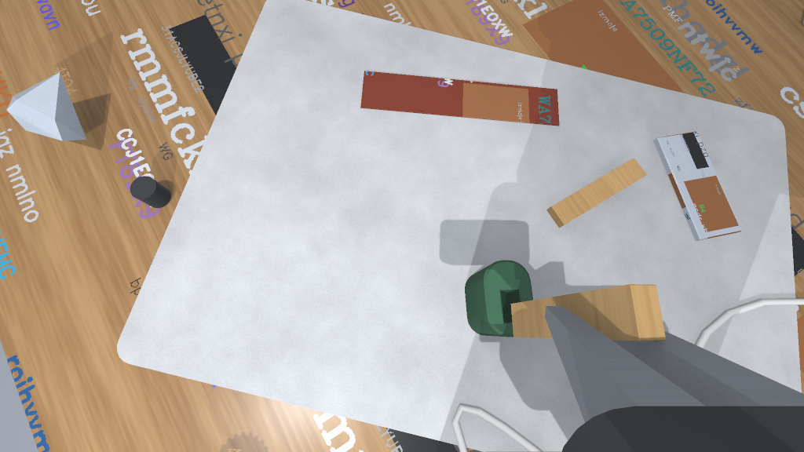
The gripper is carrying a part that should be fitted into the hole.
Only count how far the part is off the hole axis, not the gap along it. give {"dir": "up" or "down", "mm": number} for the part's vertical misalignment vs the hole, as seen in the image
{"dir": "down", "mm": 7.2}
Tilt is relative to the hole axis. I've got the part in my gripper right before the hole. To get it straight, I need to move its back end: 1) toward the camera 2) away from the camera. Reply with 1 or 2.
1
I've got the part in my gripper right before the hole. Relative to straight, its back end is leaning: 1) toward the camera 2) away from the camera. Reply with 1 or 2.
2
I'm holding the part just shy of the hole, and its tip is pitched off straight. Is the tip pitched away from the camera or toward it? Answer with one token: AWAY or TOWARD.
TOWARD
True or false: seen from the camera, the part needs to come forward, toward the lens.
False
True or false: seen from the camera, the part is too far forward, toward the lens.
True
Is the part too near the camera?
Yes
